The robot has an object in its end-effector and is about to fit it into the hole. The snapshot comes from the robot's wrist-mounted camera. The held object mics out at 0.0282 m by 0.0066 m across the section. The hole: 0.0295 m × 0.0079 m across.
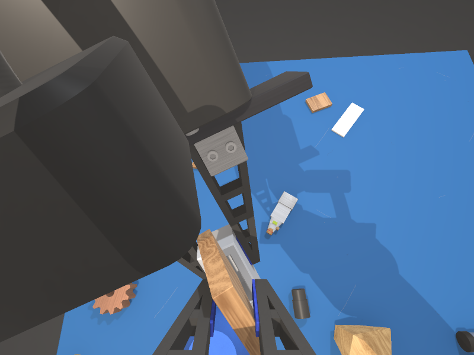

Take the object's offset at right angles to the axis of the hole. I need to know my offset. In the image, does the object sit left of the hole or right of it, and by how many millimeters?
Left of it, 7 mm
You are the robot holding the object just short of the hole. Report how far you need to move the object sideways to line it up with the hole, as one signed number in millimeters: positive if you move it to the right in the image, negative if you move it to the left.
+7 mm
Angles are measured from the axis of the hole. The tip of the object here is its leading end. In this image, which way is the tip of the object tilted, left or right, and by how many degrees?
Left, 11 degrees
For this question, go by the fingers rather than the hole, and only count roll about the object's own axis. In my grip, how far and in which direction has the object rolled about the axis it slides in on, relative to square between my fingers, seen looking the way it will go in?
27° counterclockwise
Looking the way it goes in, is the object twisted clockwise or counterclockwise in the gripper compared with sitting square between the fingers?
It's twisted counterclockwise in the gripper.
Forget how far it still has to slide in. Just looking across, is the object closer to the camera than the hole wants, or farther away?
closer
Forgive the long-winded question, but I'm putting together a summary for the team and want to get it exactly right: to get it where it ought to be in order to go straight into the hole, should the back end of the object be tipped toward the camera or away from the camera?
Away
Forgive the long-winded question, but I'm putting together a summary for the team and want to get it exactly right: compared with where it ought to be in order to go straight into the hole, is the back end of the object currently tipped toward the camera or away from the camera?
Toward
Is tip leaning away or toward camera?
away
